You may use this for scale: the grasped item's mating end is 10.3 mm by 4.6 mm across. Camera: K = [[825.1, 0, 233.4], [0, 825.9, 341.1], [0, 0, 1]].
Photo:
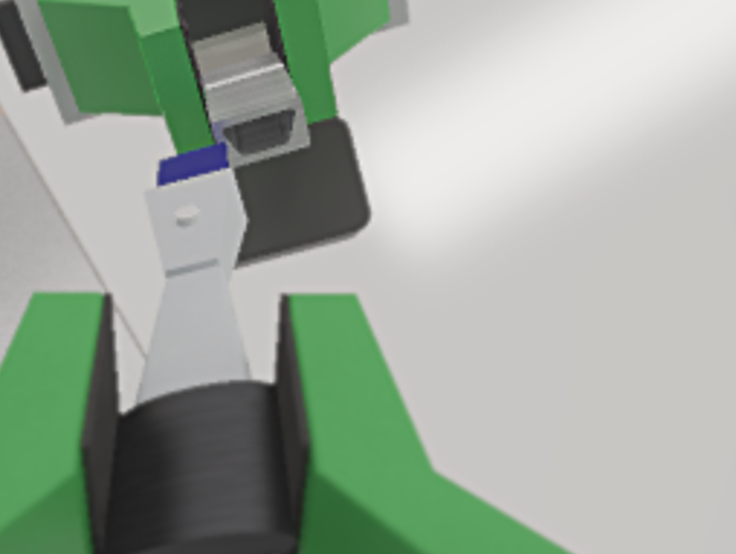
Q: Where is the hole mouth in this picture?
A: x=261, y=134
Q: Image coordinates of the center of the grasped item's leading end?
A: x=196, y=164
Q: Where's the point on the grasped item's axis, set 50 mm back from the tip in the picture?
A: x=195, y=384
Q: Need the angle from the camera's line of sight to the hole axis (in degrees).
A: 22.7 degrees
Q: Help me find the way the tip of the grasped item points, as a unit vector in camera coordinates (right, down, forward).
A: [-0.04, -0.60, 0.80]
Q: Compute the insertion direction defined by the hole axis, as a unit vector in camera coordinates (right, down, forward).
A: [-0.11, -0.58, 0.81]
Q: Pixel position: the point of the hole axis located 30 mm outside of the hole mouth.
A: x=296, y=232
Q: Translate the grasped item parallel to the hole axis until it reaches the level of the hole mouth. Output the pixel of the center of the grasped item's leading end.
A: x=195, y=162
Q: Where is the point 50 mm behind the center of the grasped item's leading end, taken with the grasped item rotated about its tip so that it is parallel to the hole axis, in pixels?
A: x=232, y=374
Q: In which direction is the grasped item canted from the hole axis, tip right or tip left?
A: right
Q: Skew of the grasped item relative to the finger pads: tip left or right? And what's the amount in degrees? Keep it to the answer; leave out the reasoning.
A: 0.0 degrees
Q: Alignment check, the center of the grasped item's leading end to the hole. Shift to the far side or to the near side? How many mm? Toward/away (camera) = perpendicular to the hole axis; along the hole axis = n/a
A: near side, 1.6 mm
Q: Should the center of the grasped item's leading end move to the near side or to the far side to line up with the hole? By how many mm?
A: near side, 1.6 mm
